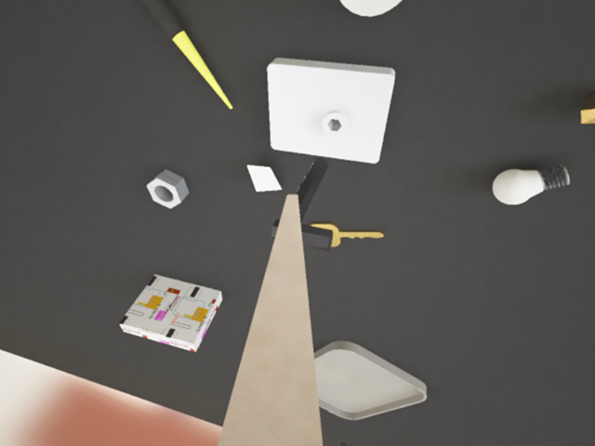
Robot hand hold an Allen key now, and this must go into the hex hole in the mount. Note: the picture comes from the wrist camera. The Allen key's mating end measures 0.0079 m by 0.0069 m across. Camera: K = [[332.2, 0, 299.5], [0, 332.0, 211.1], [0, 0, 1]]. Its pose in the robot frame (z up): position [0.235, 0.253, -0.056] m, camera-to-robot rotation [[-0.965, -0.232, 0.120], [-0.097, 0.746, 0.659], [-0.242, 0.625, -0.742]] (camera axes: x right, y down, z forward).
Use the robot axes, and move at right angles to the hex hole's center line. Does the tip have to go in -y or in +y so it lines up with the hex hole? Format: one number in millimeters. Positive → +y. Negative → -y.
1
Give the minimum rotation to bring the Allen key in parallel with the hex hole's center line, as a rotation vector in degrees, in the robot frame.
[0, -4, 0]
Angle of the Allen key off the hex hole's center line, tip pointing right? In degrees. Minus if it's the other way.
4
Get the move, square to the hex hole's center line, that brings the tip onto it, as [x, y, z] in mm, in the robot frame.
[0.6, 0.6, 0.0]
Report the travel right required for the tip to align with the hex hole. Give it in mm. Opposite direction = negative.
0
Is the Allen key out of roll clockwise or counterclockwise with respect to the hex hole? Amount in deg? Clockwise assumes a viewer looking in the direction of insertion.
Counterclockwise, 3°
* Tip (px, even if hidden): [320, 163]
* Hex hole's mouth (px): [334, 125]
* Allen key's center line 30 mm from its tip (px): [301, 201]
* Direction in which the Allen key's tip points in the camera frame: [0.31, -0.61, 0.73]
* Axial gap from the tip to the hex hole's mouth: 43 mm
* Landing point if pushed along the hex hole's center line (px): [335, 124]
